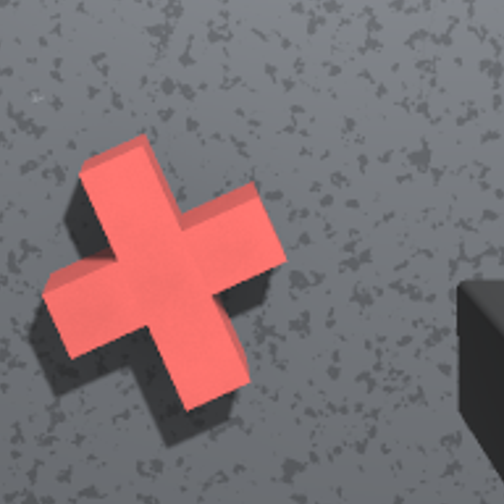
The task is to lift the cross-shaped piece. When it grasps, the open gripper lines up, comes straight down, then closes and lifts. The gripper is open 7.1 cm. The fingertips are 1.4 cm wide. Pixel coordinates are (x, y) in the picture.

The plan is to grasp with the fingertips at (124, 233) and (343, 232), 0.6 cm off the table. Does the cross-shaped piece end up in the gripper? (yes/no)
no
